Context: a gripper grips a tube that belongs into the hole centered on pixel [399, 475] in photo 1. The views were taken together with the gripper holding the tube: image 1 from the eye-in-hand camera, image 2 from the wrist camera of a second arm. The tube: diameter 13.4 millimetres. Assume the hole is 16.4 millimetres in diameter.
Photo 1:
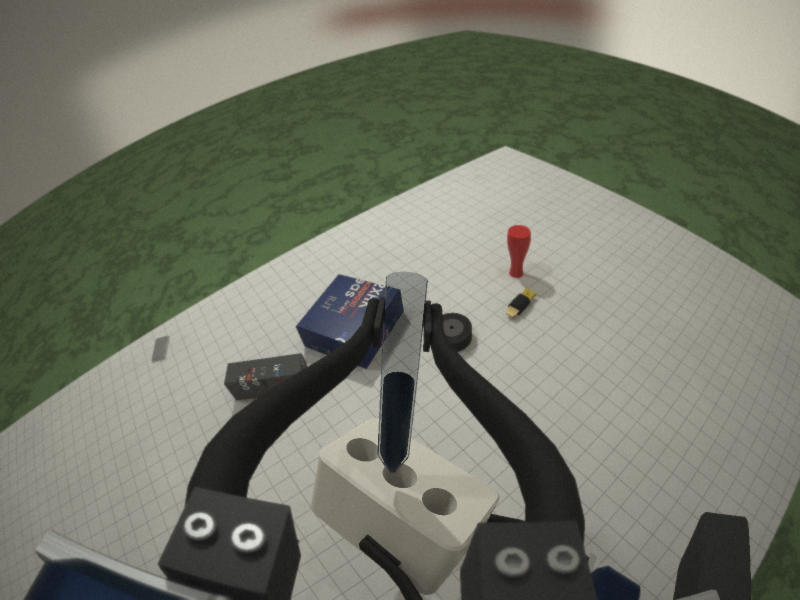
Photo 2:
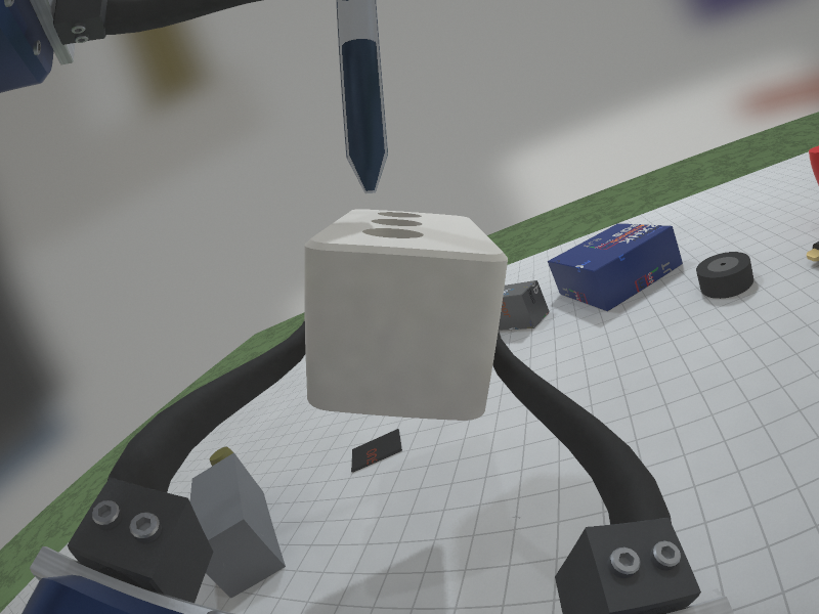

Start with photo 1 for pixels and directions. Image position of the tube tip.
(391, 471)
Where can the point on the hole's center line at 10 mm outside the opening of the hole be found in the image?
(405, 460)
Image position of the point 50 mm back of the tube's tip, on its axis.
(398, 382)
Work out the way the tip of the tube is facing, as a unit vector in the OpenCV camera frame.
[-0.06, 0.90, 0.44]
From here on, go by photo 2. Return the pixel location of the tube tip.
(370, 193)
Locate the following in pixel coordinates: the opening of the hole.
(396, 222)
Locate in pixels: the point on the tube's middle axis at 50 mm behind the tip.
(359, 46)
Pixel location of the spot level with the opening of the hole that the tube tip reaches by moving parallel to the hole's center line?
(368, 220)
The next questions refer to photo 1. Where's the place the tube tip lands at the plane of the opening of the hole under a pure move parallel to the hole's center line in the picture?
(387, 484)
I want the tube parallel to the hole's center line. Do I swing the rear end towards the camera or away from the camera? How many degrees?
away, 6 degrees
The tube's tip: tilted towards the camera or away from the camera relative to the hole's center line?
away
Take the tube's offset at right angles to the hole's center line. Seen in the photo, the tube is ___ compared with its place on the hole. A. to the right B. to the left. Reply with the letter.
B
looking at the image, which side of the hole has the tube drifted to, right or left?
left
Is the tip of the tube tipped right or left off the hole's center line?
right
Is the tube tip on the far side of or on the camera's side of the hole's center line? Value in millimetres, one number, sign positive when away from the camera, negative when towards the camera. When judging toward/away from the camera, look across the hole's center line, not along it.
-8.1
